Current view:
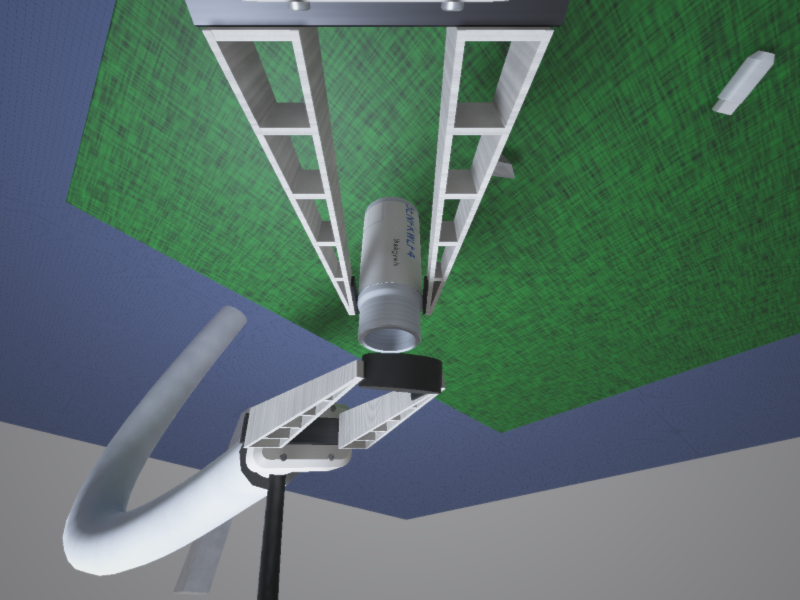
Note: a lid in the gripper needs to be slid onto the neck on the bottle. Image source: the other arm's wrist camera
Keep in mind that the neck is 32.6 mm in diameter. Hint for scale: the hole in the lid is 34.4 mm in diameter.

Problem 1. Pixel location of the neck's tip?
[389, 340]
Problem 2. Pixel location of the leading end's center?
[402, 359]
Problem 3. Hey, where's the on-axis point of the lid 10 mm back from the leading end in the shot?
[400, 381]
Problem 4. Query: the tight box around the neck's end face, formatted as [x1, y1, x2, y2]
[359, 326, 419, 352]
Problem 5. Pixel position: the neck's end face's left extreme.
[359, 340]
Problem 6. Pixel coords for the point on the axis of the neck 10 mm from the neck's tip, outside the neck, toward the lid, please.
[389, 358]
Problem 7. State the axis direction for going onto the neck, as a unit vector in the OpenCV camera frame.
[0.00, -0.84, 0.54]
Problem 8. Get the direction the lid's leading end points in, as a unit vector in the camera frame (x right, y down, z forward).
[0.08, -0.95, 0.31]
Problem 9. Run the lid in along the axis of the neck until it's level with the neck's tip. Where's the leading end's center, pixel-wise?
[402, 330]
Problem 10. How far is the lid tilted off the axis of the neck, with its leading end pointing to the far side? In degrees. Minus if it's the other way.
-14
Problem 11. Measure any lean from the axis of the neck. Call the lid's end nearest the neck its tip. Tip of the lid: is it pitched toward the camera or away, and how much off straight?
Toward, 14°
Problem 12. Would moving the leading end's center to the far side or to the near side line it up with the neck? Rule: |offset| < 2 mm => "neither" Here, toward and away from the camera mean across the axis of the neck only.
far side
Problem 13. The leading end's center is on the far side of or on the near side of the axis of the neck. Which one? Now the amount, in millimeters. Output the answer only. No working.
near side, 11.3 mm
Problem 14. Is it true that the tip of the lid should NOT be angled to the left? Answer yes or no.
no
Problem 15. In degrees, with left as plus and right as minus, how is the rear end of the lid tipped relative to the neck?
+4°
